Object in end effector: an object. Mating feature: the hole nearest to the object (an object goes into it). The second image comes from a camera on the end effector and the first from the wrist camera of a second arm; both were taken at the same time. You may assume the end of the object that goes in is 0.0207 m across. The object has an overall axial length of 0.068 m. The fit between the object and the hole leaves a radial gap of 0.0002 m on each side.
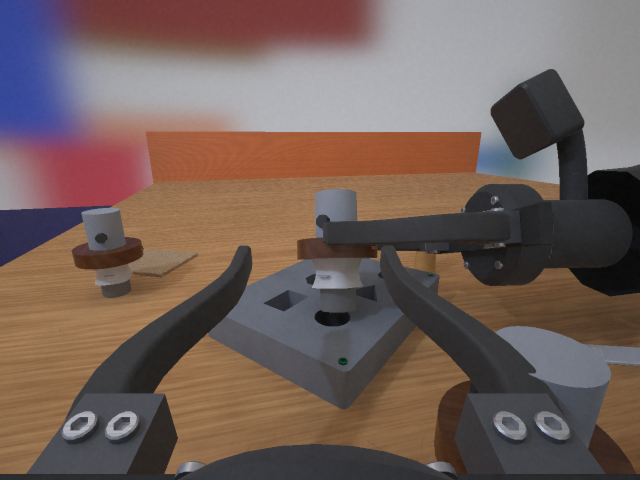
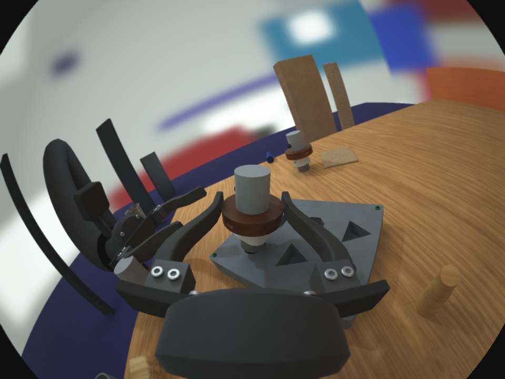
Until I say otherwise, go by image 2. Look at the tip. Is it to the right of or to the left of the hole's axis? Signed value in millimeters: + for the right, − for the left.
-1.3
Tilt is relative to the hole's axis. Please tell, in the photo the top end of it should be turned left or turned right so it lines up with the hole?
left
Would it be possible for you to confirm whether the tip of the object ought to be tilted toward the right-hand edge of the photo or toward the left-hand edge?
It ought to be tilted toward the right-hand edge.
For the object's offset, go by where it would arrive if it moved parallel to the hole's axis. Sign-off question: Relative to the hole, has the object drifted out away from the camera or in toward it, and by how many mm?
In toward the camera, 3.3 mm
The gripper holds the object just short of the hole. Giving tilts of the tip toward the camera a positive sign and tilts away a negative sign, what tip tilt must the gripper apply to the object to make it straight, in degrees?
+8°
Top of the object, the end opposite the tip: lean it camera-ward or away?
Away
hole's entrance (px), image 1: (332, 316)
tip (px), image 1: (338, 310)
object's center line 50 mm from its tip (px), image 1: (336, 224)
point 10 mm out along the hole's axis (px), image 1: (332, 301)
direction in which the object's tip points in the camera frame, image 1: [0.02, 1.00, -0.07]
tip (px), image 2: (252, 244)
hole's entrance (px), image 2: (254, 245)
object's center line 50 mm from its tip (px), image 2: (252, 193)
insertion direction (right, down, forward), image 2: [0.37, 0.84, 0.41]
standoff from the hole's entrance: 4.3 mm
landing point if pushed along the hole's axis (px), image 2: (254, 247)
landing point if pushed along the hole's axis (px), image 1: (338, 316)
